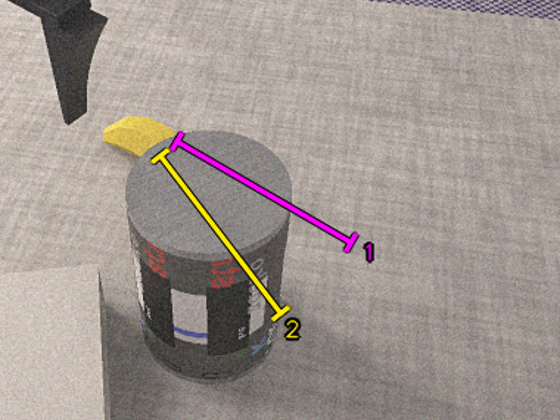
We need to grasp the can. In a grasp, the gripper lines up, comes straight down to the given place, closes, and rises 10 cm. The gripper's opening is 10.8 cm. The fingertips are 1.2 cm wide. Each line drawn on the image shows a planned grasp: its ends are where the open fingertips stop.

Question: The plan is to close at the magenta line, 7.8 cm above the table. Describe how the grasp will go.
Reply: It slips out as the fingers close.
